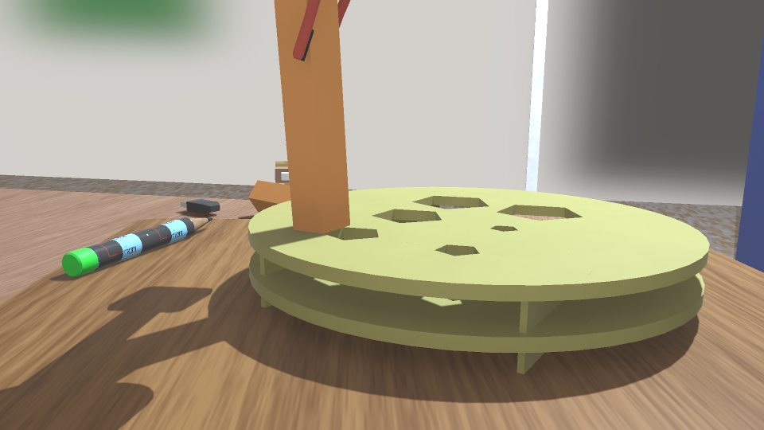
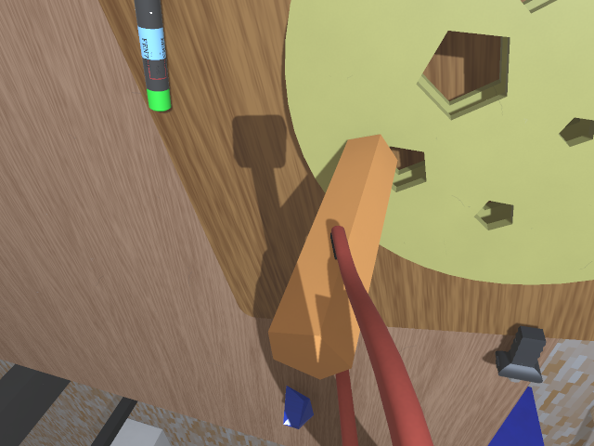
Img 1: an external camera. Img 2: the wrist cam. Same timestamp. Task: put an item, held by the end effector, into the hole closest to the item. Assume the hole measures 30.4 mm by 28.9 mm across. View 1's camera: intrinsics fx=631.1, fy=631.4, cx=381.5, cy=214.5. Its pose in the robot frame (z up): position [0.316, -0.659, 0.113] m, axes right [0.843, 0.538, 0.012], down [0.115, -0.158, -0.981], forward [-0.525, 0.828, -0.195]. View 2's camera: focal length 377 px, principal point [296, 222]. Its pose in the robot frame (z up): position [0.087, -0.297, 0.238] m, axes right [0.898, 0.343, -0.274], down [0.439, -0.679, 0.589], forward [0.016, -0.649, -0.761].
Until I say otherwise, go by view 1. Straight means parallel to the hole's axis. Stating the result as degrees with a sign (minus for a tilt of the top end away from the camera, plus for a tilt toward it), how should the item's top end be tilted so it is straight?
-5.0°
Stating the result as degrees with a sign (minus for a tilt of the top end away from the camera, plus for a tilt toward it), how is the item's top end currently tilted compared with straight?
+5.0°
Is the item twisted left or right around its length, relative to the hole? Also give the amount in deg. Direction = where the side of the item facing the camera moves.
22.3° right
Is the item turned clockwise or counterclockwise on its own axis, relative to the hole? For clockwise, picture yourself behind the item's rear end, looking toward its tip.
Counterclockwise
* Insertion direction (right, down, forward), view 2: [0.27, -0.59, 0.76]
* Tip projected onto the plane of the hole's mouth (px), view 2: [369, 155]
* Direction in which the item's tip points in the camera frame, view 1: [0.04, 0.96, 0.28]
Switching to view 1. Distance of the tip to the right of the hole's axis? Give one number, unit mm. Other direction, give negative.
-17
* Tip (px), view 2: [369, 156]
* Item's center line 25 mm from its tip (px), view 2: [361, 182]
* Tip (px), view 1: [321, 224]
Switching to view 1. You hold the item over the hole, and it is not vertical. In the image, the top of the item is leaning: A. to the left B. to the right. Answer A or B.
A
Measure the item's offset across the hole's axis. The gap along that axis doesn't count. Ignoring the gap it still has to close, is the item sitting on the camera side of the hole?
No
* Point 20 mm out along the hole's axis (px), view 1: [353, 195]
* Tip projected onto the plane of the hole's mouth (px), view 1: [321, 228]
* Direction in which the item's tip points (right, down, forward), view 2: [0.30, -0.66, 0.69]
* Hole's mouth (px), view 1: [352, 233]
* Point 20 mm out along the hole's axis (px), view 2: [399, 187]
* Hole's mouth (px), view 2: [401, 169]
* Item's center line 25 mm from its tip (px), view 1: [318, 179]
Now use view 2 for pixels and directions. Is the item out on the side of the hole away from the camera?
No
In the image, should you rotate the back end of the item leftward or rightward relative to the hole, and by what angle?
Rightward, 1.7°
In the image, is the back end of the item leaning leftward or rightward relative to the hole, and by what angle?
Leftward, 1.7°
